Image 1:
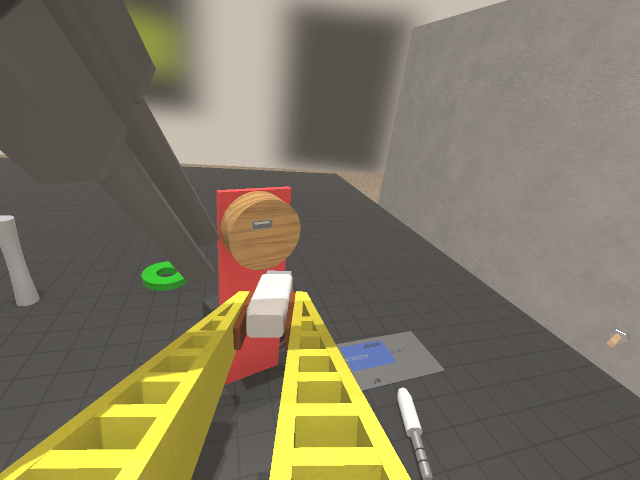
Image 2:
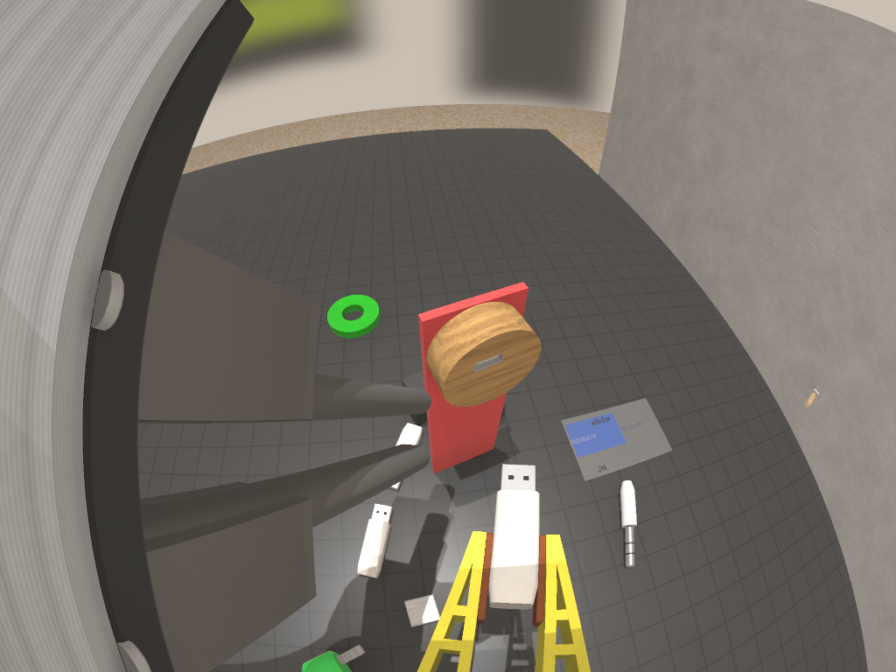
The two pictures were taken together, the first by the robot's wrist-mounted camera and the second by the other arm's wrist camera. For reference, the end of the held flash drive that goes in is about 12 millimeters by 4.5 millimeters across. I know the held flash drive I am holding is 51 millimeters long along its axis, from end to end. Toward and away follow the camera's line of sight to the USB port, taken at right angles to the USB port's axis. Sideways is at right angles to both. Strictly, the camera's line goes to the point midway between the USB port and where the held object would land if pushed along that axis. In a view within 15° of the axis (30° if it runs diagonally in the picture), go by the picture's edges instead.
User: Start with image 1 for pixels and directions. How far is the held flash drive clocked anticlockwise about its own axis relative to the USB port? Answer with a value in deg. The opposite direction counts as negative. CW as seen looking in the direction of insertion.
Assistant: 2

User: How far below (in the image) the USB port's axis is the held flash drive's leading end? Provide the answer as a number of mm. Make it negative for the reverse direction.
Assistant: 12.7

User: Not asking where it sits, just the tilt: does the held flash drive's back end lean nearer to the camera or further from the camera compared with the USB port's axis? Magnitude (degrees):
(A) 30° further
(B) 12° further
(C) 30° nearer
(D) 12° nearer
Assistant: C
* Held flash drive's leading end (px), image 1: (279, 274)
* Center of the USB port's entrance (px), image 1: (262, 224)
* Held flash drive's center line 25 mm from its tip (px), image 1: (273, 295)
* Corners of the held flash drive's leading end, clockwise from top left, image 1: (267, 270), (291, 270), (291, 279), (267, 279)
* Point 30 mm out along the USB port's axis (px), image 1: (285, 245)
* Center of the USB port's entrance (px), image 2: (488, 362)
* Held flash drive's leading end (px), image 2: (518, 467)
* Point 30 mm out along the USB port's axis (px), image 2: (527, 422)
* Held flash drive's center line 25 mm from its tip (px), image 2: (516, 530)
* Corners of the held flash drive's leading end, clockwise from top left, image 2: (502, 463), (535, 464), (534, 471), (501, 470)
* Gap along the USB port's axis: 41.1 mm
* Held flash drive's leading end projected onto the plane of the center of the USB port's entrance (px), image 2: (468, 383)
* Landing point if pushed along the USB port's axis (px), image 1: (248, 241)

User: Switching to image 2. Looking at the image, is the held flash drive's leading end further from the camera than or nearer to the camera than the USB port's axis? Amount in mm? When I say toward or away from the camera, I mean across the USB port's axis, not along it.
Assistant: 6.0 mm further

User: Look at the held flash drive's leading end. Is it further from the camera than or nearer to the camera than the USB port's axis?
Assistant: Further

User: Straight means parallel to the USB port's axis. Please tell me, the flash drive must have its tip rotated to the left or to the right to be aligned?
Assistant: To the left.

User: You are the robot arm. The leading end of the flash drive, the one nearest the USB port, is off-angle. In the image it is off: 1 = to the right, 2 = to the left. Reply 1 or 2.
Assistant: 1
